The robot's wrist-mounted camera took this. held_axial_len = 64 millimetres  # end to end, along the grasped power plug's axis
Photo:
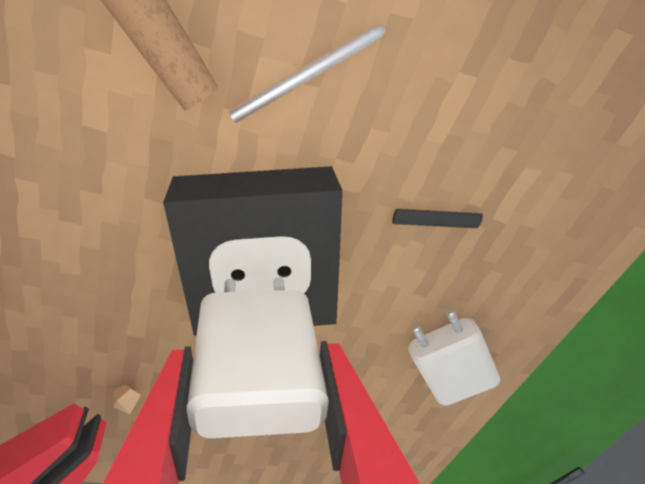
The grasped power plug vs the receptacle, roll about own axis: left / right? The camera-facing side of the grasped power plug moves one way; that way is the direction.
Right
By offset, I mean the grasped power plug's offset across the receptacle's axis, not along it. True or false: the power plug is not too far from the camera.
True
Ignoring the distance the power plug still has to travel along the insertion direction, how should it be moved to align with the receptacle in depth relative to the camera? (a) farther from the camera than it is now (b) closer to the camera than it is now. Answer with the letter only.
a
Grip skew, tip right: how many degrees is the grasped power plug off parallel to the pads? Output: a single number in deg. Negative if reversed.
0
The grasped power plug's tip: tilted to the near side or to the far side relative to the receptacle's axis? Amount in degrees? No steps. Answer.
1° to the far side
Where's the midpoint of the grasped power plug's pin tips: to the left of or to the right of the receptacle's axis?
Left
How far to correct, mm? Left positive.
-2.9 mm
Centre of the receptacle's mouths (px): x=261, y=273
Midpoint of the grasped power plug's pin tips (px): x=254, y=281
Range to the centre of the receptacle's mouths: 17.0 cm
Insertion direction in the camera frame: [-0.08, -0.58, 0.81]
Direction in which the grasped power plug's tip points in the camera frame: [-0.09, -0.56, 0.82]
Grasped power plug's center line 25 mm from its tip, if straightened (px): x=255, y=324
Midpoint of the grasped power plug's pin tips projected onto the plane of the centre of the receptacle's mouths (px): x=254, y=272
